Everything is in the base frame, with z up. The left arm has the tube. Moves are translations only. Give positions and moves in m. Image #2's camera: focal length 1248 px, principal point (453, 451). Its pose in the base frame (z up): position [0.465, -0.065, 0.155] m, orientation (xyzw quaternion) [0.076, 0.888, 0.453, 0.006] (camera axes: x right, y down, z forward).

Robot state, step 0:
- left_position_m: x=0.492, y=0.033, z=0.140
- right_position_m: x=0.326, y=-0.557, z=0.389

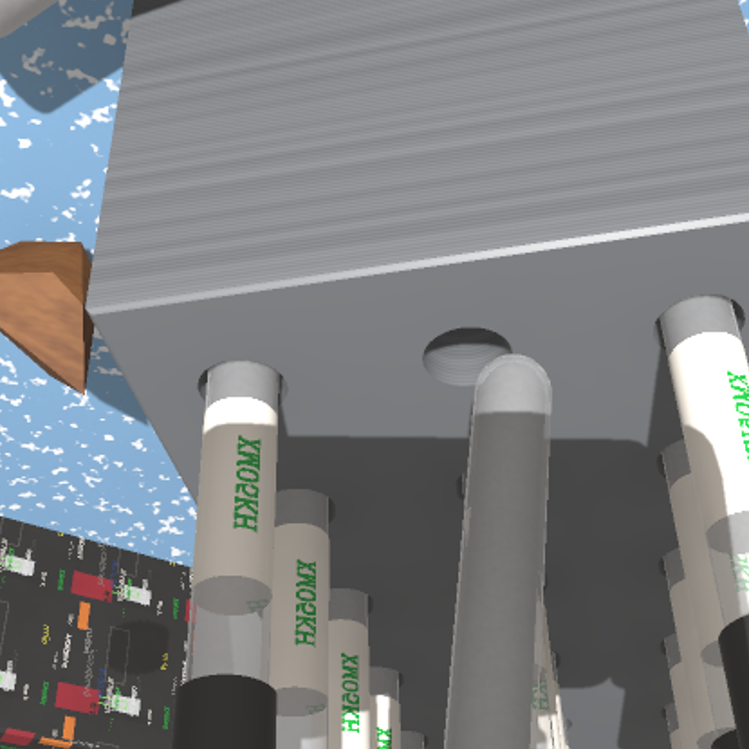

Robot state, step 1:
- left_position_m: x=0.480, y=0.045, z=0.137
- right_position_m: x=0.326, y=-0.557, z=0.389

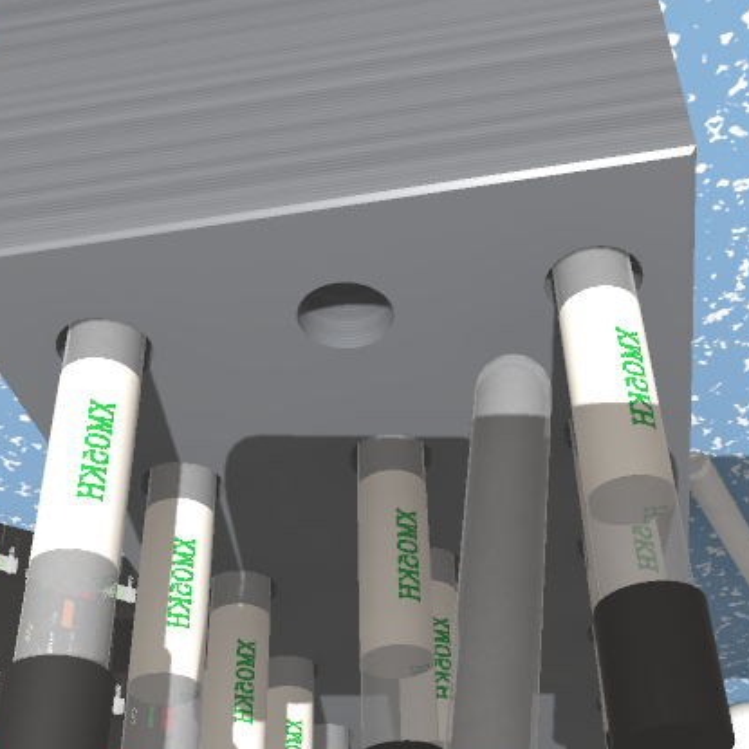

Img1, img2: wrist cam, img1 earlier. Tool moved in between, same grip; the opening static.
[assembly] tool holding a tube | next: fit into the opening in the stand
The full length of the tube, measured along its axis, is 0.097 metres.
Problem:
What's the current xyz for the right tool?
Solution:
x=0.326, y=-0.557, z=0.389
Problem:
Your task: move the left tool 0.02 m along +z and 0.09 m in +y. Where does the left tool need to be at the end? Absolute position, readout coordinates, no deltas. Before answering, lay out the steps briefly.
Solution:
Now at x=0.480, y=0.045, z=0.137
Move by x=0.000, y=0.090, z=0.020
x: 0.480 + 0.000 = 0.480
y: 0.045 + 0.090 = 0.135
z: 0.137 + 0.020 = 0.157
Answer: x=0.480, y=0.135, z=0.157
